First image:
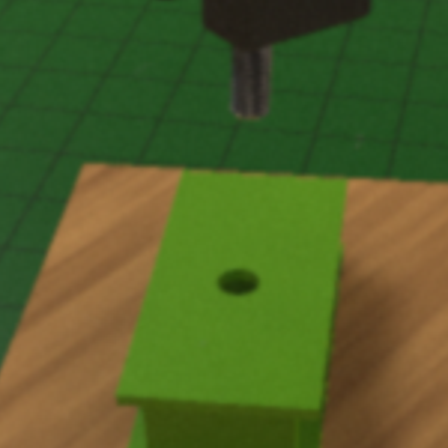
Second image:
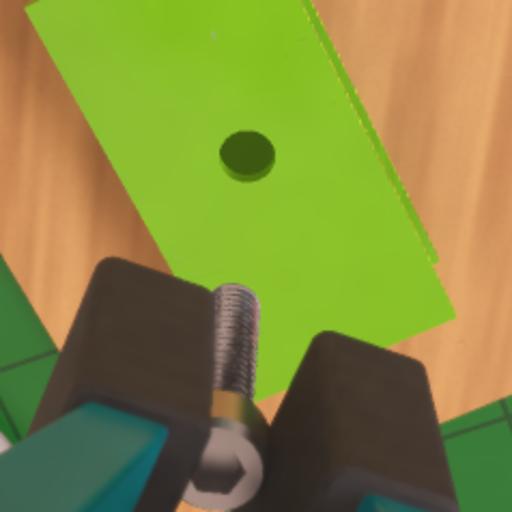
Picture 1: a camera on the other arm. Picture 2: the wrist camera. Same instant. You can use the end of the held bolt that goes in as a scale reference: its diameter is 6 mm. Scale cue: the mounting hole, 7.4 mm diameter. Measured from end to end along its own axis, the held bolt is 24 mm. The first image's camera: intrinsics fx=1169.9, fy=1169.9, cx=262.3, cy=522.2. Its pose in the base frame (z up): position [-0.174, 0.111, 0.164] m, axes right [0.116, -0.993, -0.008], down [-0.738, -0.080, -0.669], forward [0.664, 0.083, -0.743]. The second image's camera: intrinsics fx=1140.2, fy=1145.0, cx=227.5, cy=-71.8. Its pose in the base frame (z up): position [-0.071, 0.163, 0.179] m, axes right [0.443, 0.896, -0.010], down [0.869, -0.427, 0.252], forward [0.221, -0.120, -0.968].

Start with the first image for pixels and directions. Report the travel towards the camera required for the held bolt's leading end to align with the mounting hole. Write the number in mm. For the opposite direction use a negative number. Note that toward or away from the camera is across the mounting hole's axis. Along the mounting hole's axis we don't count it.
0.7
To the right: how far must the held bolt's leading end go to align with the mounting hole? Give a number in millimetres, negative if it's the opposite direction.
-2.5
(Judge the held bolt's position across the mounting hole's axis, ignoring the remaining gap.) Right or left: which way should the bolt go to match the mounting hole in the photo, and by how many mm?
Left, 2.5 mm
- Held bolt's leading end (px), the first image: [250, 109]
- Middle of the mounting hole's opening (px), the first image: [238, 281]
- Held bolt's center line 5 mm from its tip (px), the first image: [250, 79]
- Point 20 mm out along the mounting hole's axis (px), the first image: [235, 178]
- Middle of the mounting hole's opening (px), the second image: [247, 156]
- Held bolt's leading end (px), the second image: [232, 306]
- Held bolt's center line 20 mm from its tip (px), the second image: [218, 435]
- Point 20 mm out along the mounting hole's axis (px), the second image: [248, 235]
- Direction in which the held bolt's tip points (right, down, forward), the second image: [0.07, -0.24, 0.97]
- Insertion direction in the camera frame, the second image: [0.01, -0.25, 0.97]
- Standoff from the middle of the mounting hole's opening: 31.2 mm
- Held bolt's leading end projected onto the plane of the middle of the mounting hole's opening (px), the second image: [234, 170]
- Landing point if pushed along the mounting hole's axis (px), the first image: [253, 279]
